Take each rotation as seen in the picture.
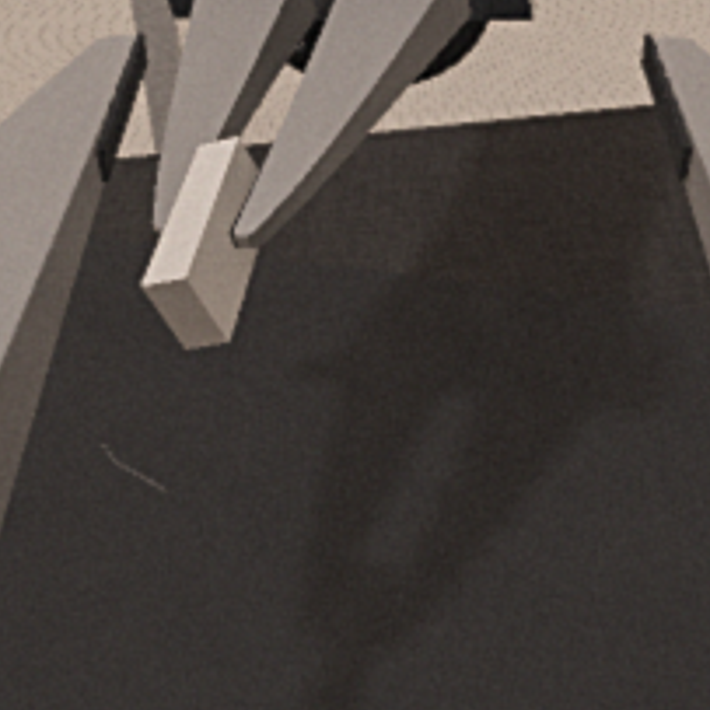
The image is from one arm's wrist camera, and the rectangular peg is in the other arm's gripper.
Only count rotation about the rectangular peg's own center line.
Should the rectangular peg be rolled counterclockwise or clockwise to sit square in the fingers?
Clockwise
